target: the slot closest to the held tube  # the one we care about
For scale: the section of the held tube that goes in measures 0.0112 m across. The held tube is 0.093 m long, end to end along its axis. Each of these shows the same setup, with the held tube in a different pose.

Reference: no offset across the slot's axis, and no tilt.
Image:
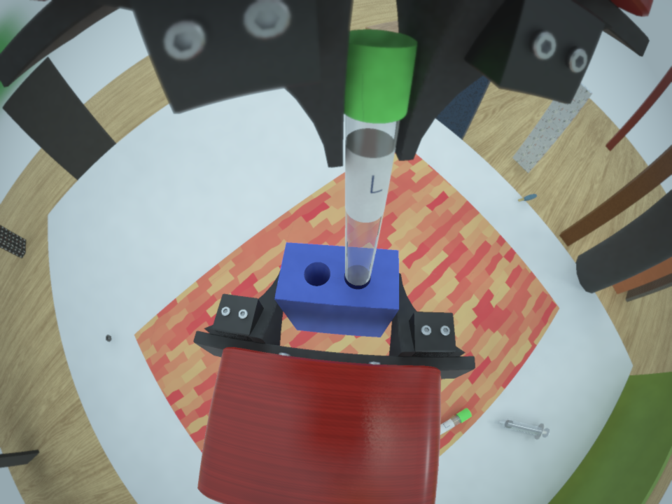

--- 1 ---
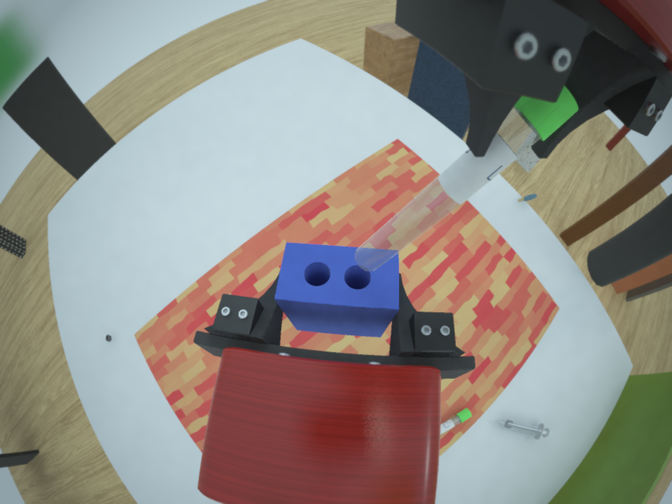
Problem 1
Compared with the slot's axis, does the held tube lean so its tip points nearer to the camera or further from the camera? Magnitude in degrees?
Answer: nearer, 12°
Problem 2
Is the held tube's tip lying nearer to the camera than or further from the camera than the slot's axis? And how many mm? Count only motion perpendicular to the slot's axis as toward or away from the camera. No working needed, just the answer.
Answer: further, 2 mm

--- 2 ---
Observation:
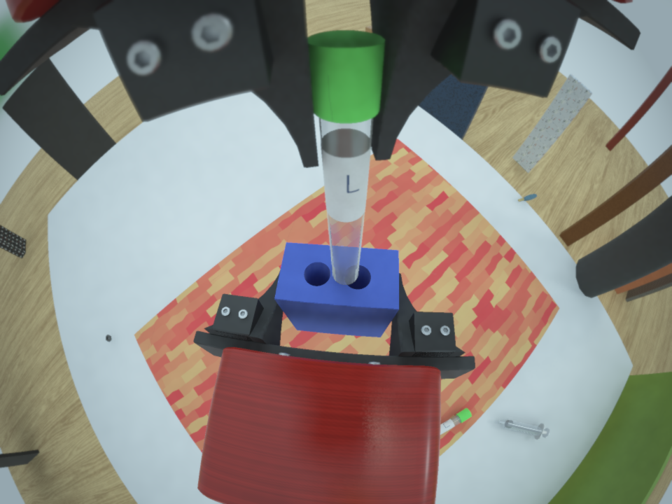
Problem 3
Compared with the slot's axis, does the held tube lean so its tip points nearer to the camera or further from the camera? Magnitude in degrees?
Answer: 0°
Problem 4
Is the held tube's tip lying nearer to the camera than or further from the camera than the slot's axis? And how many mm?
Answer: 0 mm
